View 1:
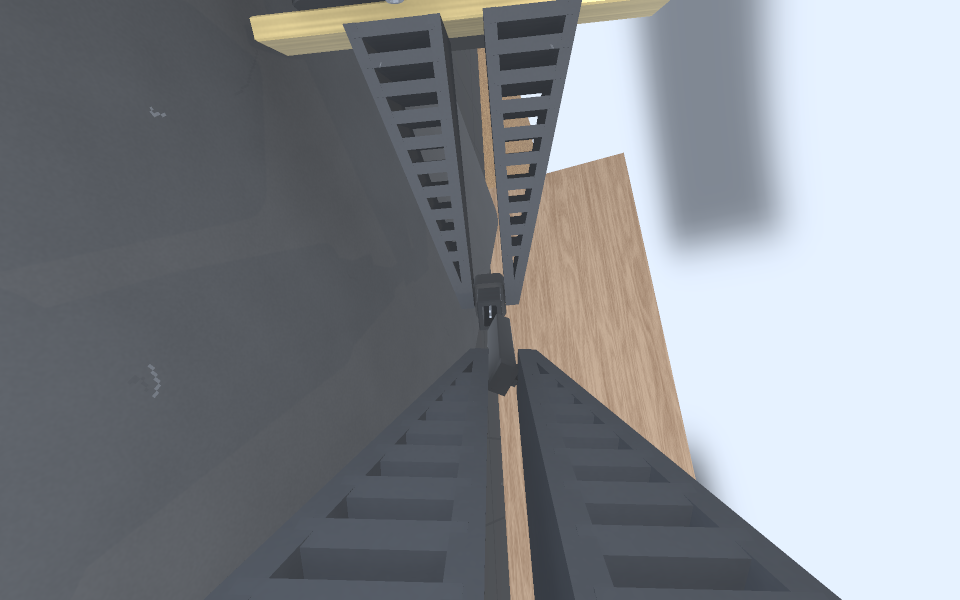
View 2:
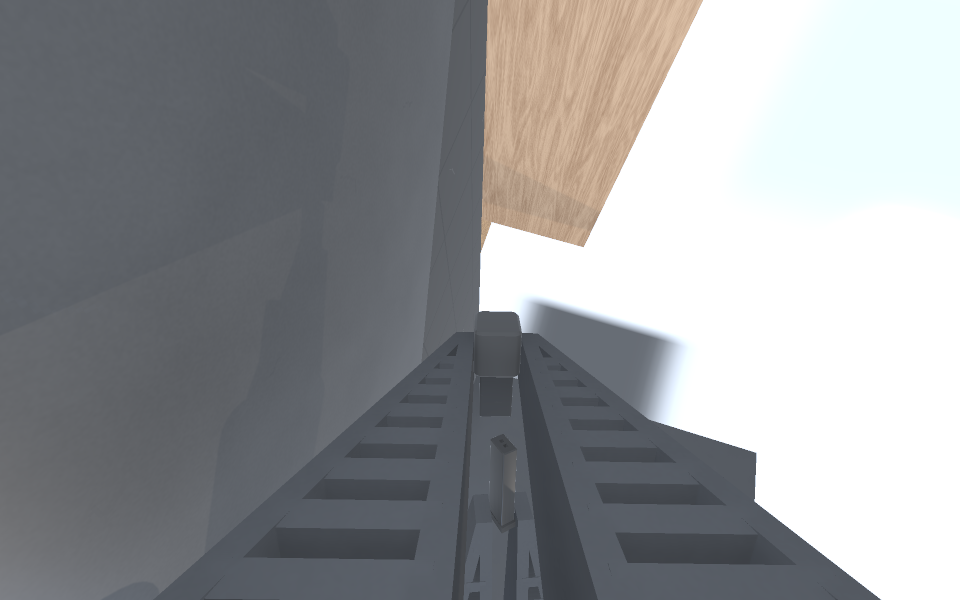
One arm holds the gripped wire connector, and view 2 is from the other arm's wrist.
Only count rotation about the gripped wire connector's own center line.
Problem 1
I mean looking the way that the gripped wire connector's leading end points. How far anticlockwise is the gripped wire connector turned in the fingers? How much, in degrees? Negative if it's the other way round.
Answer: -24
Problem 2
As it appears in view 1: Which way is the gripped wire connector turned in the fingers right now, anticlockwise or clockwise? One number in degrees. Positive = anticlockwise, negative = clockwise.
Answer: -24
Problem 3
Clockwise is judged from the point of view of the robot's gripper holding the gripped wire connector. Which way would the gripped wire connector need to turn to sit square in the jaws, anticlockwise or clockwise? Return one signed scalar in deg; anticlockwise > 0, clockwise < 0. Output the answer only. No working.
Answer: 24
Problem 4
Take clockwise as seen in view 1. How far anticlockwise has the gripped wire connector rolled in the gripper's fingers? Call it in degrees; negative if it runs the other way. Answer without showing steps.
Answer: -24
